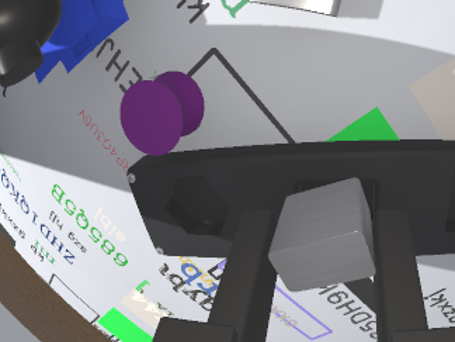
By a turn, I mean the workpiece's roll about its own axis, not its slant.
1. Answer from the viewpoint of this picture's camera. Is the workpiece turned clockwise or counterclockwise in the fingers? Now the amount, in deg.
counterclockwise, 17 degrees
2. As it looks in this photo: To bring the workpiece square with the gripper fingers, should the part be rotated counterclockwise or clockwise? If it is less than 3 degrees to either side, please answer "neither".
clockwise
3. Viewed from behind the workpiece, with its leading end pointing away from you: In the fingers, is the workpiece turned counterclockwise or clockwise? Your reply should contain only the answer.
counterclockwise
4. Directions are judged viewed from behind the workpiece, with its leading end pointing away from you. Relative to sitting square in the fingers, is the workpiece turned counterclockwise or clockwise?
counterclockwise
